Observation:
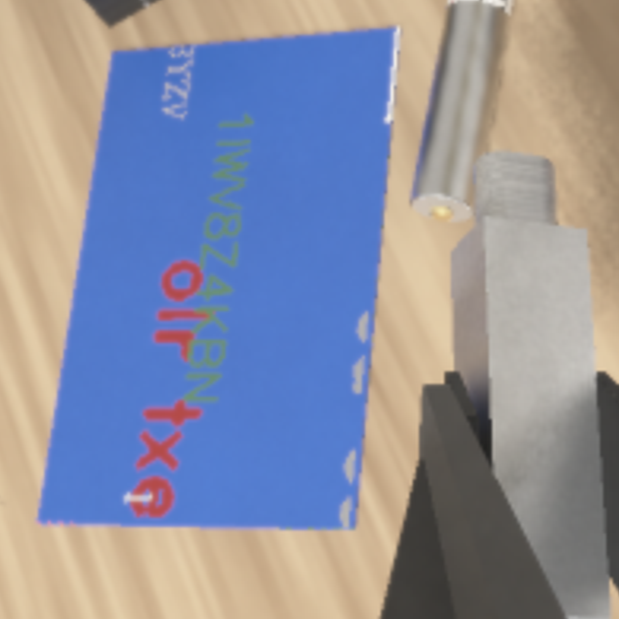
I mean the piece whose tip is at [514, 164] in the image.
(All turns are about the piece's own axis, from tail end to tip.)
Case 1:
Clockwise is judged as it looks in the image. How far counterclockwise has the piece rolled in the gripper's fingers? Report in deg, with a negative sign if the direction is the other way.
-17.0

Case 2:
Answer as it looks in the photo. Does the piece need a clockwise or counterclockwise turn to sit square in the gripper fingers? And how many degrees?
counterclockwise, 17.0°

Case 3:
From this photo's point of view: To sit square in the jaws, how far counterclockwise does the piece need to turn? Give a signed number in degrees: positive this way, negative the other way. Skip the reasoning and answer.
17.0
